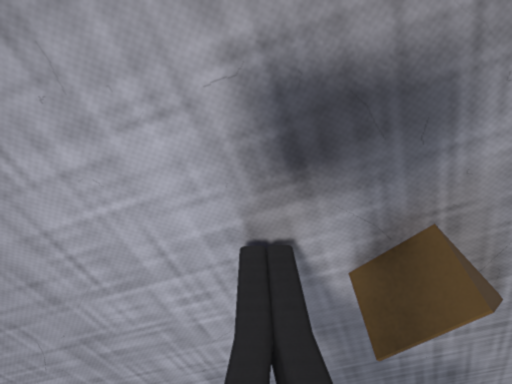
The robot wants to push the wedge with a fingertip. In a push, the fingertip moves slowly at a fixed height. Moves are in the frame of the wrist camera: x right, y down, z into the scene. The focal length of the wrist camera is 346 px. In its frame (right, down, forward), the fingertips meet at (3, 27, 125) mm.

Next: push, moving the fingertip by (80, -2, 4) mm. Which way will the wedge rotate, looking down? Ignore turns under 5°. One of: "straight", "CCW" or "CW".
CW

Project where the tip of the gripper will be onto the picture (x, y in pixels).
(478, 258)

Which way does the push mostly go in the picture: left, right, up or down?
right

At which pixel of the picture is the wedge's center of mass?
(430, 300)

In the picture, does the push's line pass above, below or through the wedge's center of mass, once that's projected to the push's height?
Above it
